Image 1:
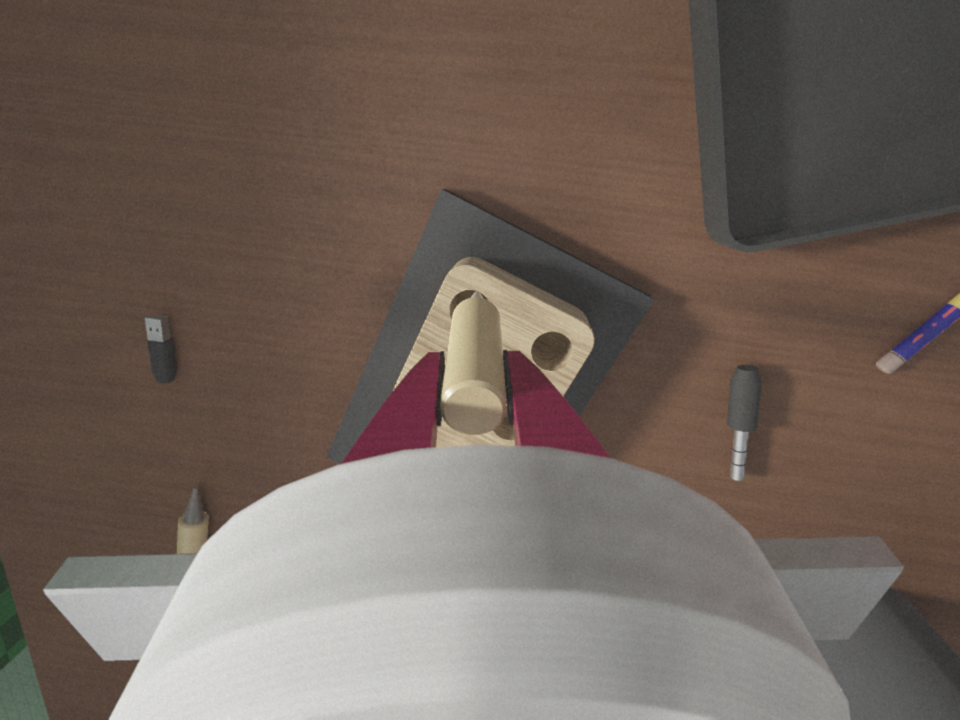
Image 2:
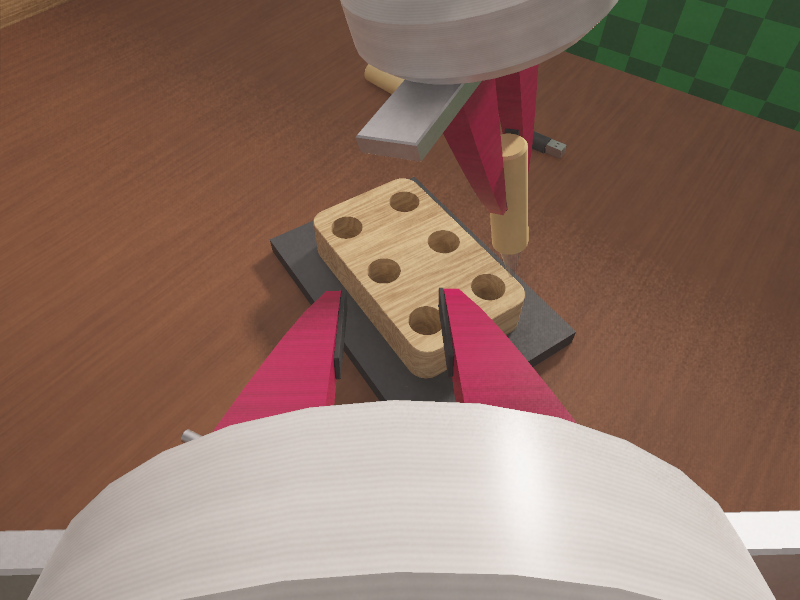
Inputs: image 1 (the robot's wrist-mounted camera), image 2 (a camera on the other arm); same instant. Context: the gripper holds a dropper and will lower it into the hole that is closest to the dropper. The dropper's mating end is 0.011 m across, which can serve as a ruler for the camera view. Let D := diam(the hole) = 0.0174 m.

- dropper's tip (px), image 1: [477, 293]
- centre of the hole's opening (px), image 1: [470, 310]
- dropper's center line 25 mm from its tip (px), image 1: [476, 322]
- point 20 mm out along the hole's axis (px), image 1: [464, 324]
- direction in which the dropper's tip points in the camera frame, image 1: [0.01, -0.49, 0.87]
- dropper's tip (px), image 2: [511, 275]
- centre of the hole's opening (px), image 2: [488, 286]
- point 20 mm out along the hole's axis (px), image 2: [493, 259]
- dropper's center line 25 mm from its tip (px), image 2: [509, 237]
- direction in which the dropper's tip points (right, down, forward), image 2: [0.17, 0.62, 0.76]
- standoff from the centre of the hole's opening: 20.1 mm
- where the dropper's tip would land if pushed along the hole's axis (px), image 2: [505, 302]
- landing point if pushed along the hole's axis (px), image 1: [481, 283]
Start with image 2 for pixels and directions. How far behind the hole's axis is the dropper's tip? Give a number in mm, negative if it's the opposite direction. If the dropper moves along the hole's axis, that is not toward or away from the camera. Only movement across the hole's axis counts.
-7.7
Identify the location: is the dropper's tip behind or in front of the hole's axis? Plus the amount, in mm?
7.7 mm in front
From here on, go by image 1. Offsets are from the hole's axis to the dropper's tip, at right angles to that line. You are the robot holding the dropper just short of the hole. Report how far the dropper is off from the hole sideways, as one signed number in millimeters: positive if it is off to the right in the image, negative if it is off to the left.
+4.8 mm
